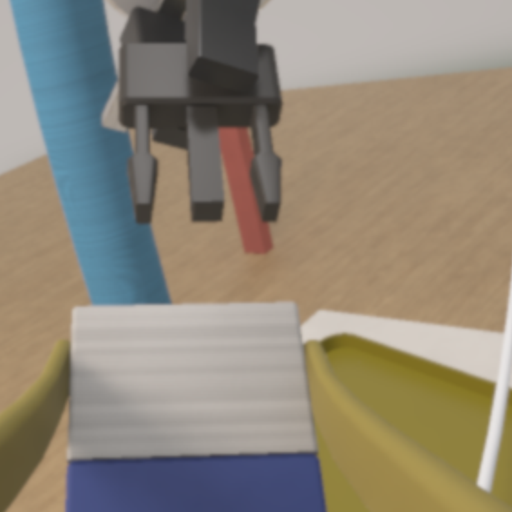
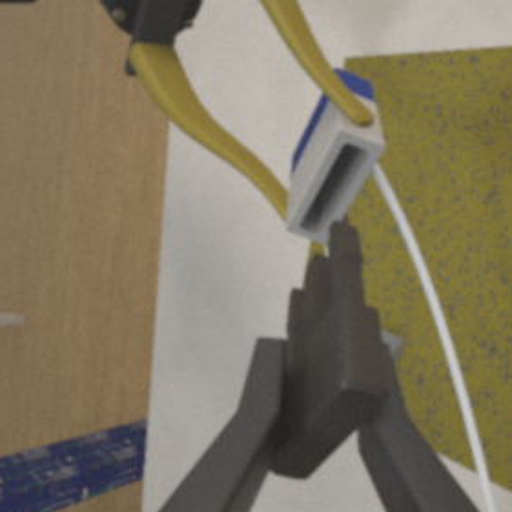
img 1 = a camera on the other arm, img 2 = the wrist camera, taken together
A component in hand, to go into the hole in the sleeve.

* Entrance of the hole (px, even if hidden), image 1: [184, 323]
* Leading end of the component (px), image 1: [207, 213]
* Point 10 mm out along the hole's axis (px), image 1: [182, 280]
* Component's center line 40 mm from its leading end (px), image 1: [197, 80]
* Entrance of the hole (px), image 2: [332, 192]
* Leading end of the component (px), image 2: [321, 262]
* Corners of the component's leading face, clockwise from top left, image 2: [333, 219], [358, 227], [310, 300], [288, 294]
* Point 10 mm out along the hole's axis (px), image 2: [332, 211]
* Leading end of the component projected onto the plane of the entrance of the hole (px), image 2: [321, 205]
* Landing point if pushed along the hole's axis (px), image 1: [216, 320]

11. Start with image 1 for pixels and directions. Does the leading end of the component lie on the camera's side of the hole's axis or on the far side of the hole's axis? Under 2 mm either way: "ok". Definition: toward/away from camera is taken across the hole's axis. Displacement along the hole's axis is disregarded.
ok

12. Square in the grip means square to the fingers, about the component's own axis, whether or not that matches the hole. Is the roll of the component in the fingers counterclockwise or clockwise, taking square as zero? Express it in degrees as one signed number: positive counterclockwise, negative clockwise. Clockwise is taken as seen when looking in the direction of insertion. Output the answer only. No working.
-21
